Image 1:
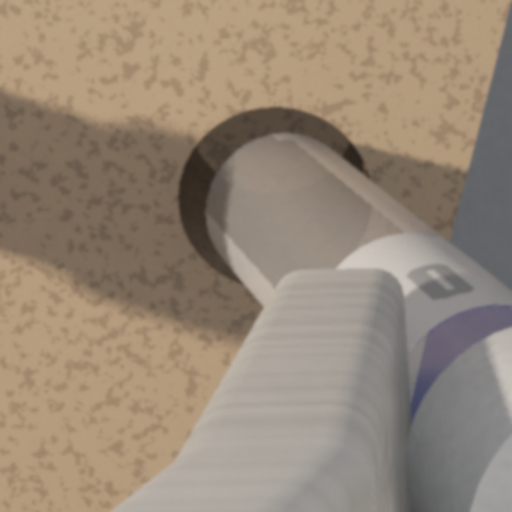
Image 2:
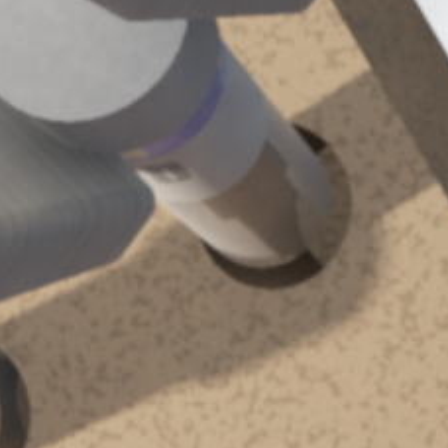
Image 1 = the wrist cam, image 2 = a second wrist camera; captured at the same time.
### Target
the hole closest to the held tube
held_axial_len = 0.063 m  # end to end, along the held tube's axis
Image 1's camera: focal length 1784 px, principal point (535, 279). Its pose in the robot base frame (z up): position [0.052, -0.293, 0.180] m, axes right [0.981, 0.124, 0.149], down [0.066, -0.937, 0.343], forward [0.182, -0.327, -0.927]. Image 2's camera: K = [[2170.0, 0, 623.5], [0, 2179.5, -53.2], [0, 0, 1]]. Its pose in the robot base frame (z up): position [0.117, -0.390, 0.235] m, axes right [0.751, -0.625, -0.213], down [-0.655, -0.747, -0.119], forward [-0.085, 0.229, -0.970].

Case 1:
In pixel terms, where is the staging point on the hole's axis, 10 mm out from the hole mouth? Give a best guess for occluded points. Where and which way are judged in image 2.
(232, 204)

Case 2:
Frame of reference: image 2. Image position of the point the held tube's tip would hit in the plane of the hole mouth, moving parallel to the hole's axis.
(273, 203)

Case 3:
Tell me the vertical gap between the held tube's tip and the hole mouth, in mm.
1.6 mm

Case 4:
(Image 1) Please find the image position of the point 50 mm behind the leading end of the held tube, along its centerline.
(506, 425)

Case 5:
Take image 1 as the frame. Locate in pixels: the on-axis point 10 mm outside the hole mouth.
(277, 238)

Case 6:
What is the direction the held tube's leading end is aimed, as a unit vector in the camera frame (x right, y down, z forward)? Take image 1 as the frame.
[-0.40, -0.30, 0.87]

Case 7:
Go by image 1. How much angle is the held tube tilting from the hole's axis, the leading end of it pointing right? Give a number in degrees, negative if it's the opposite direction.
-15

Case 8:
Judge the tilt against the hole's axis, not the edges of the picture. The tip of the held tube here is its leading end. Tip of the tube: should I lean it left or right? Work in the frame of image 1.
Right.

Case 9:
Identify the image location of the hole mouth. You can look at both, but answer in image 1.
(276, 200)

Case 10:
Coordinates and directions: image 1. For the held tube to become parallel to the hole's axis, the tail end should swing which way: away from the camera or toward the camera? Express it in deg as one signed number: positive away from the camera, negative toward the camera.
1

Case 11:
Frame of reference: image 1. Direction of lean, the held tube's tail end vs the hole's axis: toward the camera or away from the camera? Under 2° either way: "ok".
ok

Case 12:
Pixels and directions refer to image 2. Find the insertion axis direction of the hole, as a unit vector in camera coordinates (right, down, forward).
[0.21, 0.12, 0.97]

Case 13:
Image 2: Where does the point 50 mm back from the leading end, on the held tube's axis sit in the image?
(129, 63)

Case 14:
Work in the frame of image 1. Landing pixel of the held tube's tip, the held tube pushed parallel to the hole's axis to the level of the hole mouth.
(278, 199)

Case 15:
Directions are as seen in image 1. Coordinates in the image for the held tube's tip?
(278, 205)

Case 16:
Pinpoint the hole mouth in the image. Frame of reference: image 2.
(272, 205)

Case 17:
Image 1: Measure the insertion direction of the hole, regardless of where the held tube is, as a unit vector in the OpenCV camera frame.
[-0.15, -0.34, 0.93]

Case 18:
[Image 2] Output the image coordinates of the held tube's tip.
(267, 203)

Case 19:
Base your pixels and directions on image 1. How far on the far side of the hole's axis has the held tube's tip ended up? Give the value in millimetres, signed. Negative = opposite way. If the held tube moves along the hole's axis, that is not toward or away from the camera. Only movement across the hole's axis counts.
-0.1

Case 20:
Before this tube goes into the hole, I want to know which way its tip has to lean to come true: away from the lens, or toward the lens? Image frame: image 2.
Toward the lens

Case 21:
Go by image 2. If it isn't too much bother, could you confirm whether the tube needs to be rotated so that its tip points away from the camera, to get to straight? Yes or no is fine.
No

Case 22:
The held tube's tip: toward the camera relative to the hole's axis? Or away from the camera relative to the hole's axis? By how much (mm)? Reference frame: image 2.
toward, 0.1 mm

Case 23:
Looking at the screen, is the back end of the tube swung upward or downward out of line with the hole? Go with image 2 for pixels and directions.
upward

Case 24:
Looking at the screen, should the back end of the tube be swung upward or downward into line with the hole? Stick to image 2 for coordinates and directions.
downward
